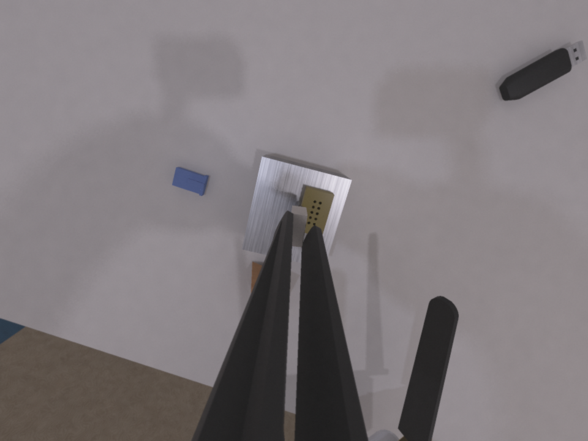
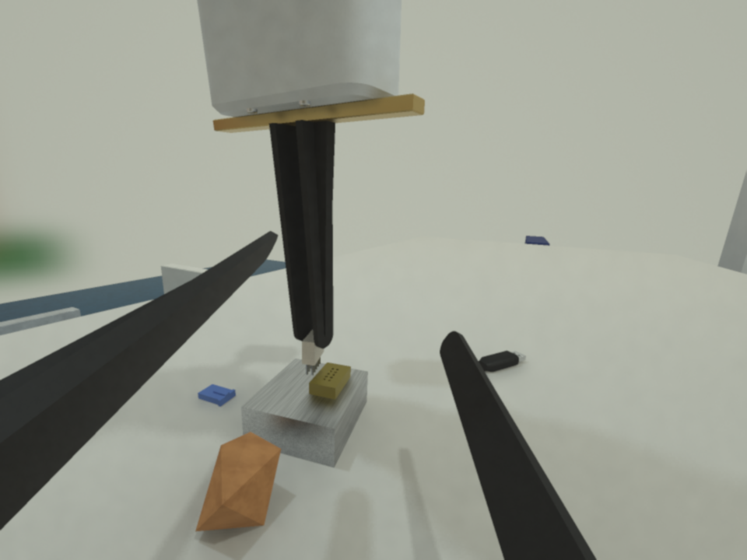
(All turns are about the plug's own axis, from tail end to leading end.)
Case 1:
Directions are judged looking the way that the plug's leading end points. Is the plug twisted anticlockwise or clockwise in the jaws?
Anticlockwise
